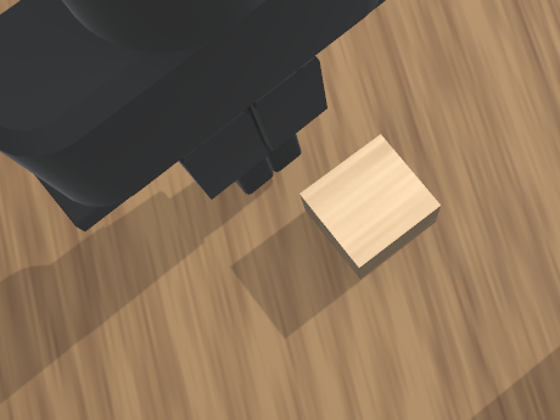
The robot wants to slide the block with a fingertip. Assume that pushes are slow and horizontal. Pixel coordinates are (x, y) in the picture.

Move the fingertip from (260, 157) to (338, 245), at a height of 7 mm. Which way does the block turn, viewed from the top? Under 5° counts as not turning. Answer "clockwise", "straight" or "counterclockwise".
counterclockwise
